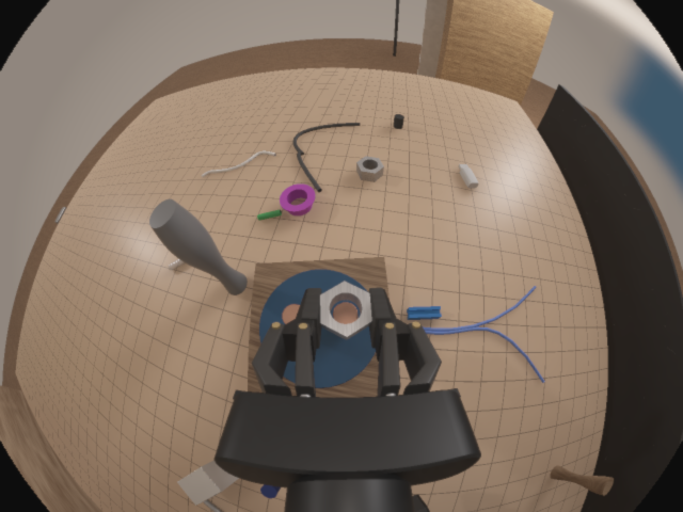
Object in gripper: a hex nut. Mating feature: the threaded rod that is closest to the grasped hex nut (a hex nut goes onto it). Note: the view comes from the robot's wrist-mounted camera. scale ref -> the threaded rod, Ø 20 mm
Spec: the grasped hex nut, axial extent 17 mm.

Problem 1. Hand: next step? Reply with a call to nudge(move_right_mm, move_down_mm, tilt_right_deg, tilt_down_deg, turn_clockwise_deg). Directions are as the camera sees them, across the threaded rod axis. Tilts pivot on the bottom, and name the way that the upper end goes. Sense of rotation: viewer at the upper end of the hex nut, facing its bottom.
nudge(-0.4, -4.3, -2, 0, 0)
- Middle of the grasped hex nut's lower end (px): (345,314)
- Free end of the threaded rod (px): (345,313)
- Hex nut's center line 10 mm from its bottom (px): (345,310)
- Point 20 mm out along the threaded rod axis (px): (344,307)
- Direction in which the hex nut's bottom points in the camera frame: [0.00, 0.45, 0.89]
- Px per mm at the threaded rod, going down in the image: 1.2
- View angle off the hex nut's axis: 13 deg
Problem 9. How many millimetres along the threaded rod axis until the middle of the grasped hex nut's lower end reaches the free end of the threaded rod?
Can't tell exactly from nearly end-on: roughly 10 to 29 mm. A side view would help.
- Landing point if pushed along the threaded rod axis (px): (345,319)
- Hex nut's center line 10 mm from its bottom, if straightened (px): (344,310)
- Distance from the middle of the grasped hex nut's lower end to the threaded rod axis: 4.3 mm
